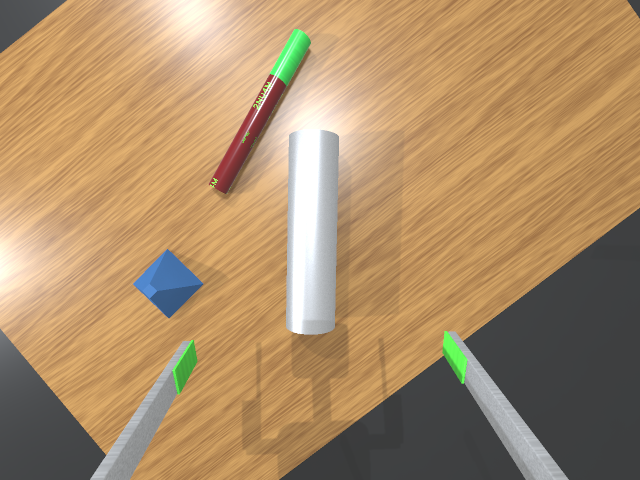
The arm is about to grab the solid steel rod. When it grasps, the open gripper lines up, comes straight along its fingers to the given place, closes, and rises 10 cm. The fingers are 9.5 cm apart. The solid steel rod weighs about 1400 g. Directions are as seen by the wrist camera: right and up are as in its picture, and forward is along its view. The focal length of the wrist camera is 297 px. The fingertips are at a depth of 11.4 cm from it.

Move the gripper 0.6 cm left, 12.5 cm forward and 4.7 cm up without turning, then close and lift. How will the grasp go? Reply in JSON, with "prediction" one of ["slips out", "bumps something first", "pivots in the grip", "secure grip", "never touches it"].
{"prediction": "secure grip"}

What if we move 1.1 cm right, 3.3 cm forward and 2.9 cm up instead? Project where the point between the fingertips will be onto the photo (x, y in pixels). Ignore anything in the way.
(342, 263)

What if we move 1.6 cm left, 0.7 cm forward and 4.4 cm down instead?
(279, 448)

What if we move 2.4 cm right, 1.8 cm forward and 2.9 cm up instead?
(374, 266)

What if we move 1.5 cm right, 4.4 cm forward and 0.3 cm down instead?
(347, 322)
